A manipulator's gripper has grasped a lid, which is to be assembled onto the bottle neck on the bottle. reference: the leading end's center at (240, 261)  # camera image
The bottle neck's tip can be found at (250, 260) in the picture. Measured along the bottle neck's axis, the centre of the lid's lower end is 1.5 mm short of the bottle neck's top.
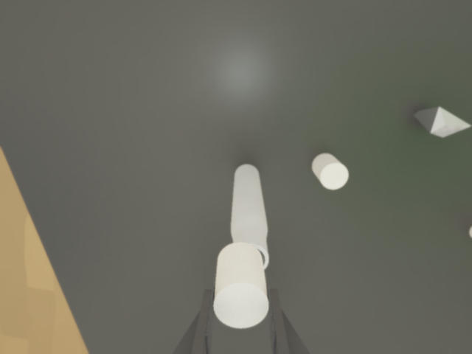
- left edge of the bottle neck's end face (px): (232, 260)
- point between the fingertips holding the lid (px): (241, 294)
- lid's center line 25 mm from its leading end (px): (241, 301)
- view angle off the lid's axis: 34°
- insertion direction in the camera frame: [0.02, -0.32, 0.95]
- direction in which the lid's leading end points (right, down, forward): [0.00, -0.31, 0.95]
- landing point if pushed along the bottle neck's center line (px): (240, 259)
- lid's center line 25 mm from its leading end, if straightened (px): (239, 301)

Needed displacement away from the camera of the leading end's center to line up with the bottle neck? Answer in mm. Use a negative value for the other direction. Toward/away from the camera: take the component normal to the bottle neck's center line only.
0.3

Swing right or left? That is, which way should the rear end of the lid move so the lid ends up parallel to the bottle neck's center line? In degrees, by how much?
left, 1°

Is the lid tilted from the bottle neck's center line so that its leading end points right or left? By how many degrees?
left, 1°

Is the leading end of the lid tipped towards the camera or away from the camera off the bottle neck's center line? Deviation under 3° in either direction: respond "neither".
neither
